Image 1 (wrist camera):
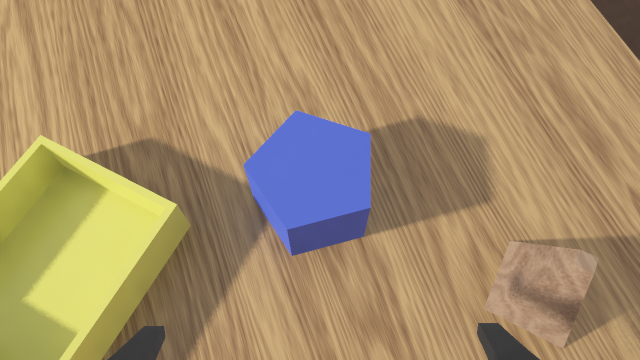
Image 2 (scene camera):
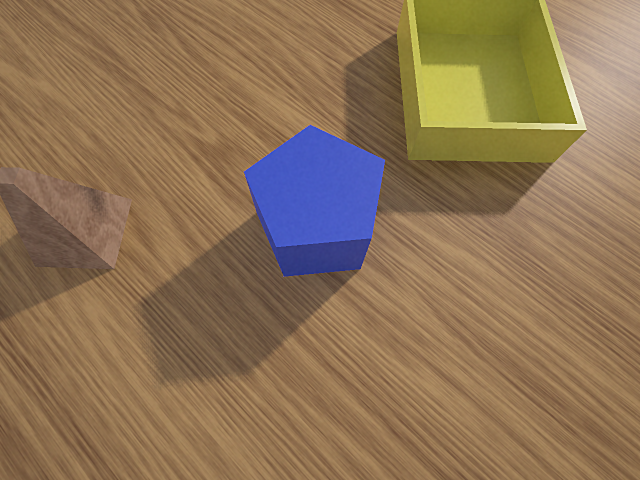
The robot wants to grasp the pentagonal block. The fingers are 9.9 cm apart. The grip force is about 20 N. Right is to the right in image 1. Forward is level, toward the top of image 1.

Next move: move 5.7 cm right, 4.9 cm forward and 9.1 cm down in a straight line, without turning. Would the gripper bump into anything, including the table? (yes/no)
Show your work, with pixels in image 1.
Path of the gripper's tip: (321, 329) to (429, 260)
Height above the table: 9.8 cm to 0.7 cm
After 8.5 cm, a finger hits the wooden pyramid at (535, 284).
Answer: yes
